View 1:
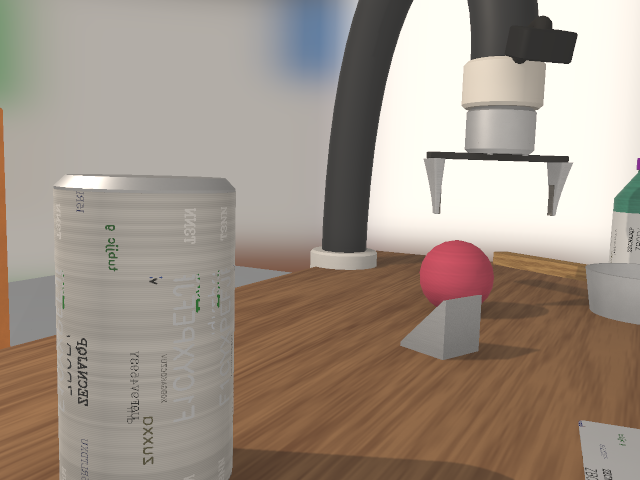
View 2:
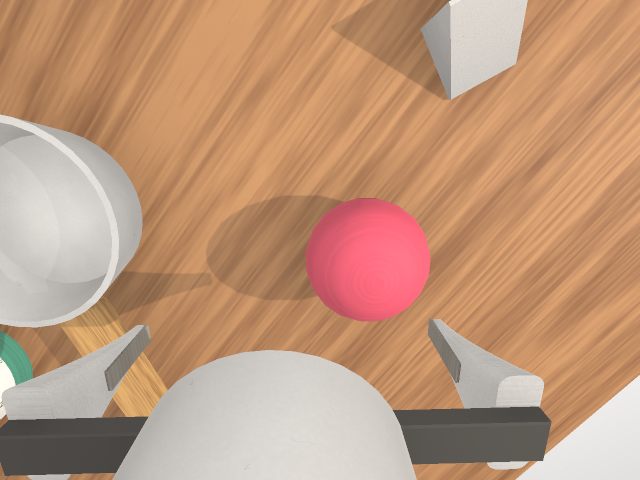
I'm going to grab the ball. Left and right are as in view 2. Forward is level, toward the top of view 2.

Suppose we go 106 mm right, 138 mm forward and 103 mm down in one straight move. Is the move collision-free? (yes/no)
no
